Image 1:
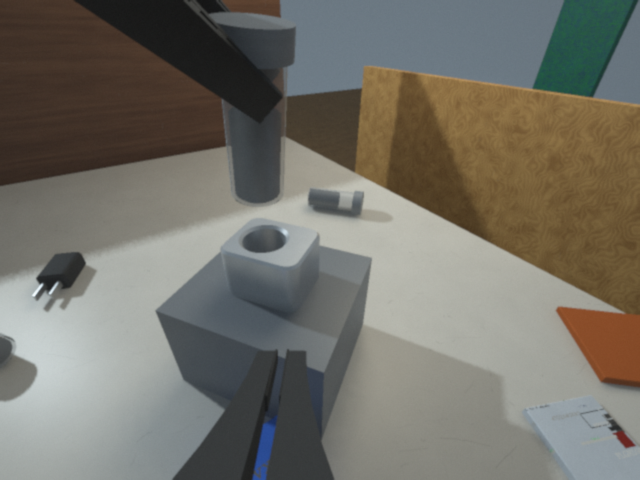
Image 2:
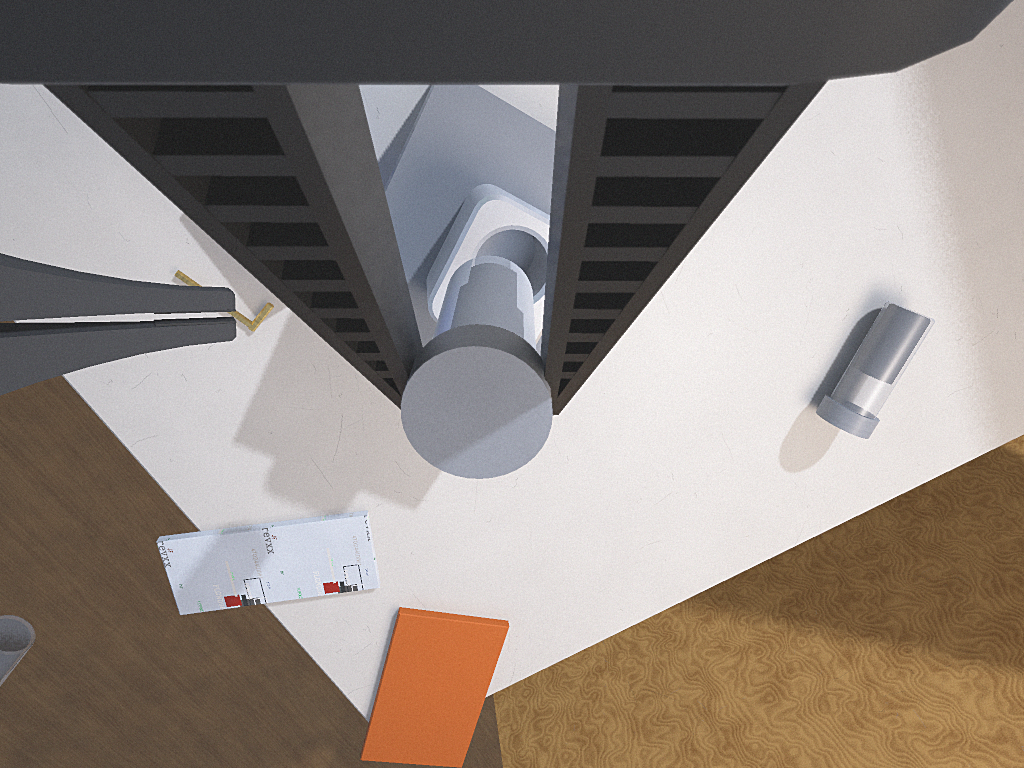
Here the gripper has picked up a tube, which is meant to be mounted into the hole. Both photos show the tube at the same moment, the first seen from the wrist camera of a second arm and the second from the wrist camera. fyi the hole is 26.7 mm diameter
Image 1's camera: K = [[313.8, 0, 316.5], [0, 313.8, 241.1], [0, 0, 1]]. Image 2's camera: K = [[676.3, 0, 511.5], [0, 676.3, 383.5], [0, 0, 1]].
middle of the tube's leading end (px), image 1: (257, 193)
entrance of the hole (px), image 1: (264, 238)
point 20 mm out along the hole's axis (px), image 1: (261, 208)
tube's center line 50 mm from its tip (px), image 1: (254, 88)
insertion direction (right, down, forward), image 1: [-0.01, 0.82, 0.57]
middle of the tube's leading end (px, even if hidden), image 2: (489, 296)
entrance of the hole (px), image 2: (512, 268)
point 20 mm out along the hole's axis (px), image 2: (520, 282)
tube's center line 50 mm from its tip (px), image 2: (481, 368)
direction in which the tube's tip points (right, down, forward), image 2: [0.01, -0.45, 0.89]
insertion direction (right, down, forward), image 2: [-0.13, -0.38, 0.91]
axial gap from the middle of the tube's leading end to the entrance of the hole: 35.1 mm
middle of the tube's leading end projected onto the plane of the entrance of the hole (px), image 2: (479, 270)
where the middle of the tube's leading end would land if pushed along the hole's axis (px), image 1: (263, 249)

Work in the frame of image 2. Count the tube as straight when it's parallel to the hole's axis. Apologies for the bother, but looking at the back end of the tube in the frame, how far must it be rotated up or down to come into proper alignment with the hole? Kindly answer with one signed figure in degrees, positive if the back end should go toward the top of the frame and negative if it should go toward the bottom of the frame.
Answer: +4°

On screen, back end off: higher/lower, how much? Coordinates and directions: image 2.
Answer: Lower, 4°

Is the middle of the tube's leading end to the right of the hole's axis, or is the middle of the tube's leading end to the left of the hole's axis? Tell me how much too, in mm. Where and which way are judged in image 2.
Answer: left, 11.6 mm

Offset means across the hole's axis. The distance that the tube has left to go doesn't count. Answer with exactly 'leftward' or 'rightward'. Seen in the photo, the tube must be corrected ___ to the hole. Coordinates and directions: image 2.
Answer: rightward

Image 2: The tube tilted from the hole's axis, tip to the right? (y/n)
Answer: yes

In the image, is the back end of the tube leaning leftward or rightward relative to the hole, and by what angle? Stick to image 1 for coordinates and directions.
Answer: Rightward, 3°

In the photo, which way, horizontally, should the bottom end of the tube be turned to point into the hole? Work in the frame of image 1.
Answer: Right
